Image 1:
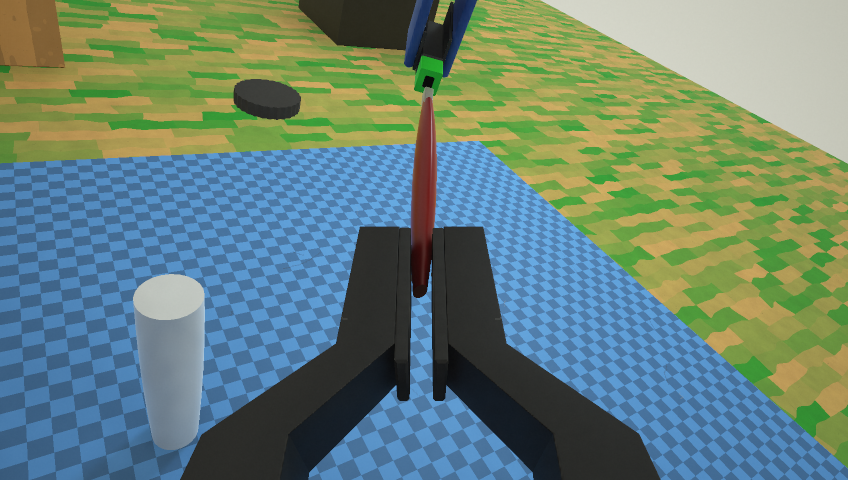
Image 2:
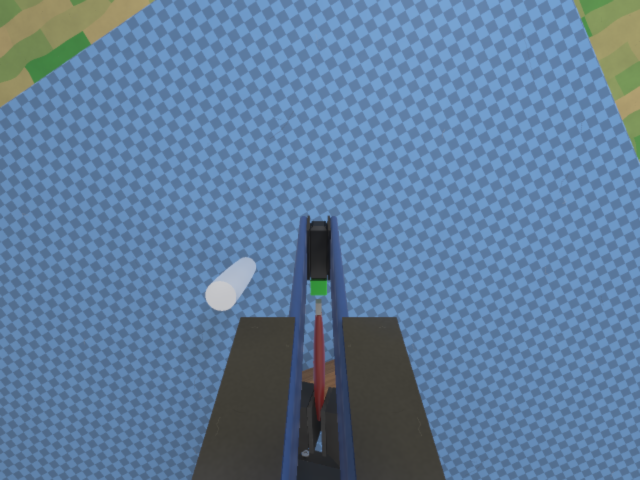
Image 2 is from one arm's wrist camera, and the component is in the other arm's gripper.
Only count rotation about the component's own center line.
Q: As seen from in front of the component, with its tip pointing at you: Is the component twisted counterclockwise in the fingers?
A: Yes
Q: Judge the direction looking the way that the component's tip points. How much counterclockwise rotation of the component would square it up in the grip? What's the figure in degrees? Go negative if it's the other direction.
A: 16
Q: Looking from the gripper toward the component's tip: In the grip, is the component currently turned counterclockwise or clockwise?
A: Clockwise
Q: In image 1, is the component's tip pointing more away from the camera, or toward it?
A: Away
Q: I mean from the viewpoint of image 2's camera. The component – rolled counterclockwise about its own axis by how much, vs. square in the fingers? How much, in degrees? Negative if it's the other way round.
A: 16
